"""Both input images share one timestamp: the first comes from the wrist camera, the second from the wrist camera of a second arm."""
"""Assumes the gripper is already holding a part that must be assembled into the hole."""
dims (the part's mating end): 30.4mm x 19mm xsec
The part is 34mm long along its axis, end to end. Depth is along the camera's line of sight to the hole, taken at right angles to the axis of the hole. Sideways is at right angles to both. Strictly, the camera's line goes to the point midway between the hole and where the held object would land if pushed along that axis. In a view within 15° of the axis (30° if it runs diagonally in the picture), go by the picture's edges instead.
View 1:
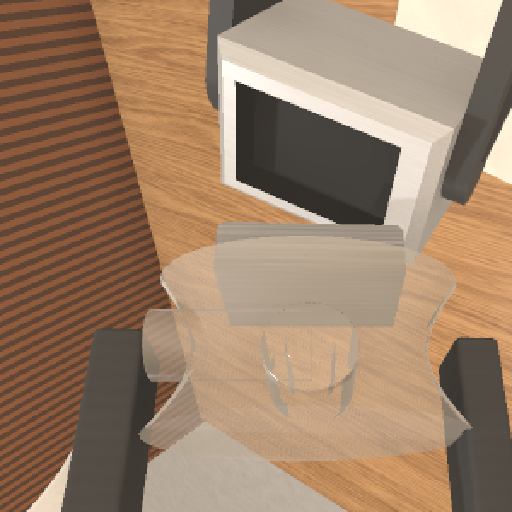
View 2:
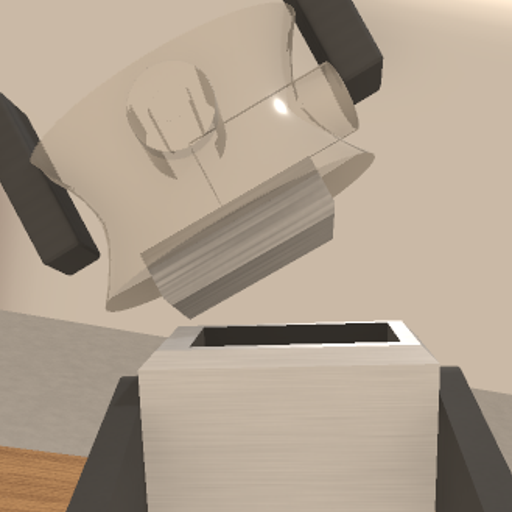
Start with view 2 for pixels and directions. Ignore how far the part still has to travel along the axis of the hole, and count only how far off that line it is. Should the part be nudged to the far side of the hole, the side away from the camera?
No
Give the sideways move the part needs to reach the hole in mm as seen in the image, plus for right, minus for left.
+6 mm
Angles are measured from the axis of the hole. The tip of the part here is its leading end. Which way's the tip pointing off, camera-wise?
Toward the camera.
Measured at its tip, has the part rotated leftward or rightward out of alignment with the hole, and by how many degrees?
Rightward, 27°
